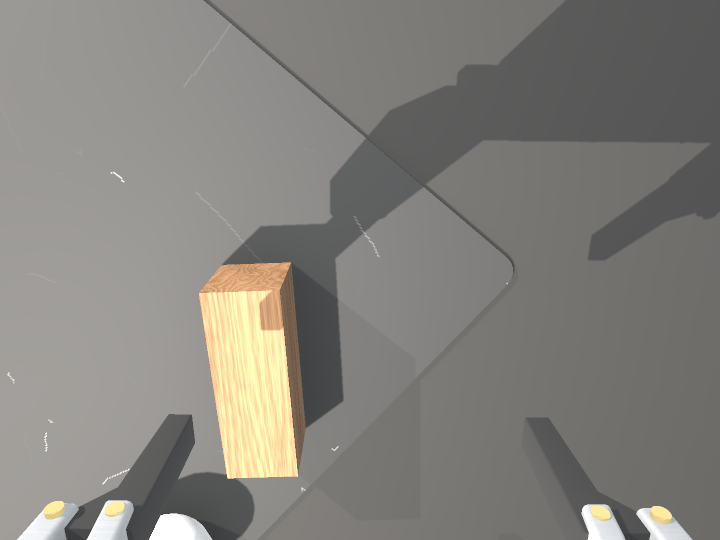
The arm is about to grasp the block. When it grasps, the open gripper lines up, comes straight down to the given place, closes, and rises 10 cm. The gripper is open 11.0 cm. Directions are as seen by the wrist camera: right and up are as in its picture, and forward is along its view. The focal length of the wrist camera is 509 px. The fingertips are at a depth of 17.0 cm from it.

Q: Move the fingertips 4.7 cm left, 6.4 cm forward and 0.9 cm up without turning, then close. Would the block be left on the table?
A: No.

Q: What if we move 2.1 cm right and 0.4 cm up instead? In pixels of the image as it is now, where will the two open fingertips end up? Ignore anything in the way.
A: (255, 416) and (584, 419)

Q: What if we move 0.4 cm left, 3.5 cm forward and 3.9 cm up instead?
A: (213, 305) and (486, 307)

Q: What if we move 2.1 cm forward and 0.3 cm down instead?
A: (211, 419) and (505, 421)

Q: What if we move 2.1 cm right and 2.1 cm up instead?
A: (257, 365) and (587, 367)

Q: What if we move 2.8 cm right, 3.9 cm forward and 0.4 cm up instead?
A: (292, 388) and (560, 391)

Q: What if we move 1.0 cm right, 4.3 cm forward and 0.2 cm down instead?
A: (251, 401) and (513, 403)

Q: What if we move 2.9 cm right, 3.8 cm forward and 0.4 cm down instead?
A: (296, 409) and (565, 412)
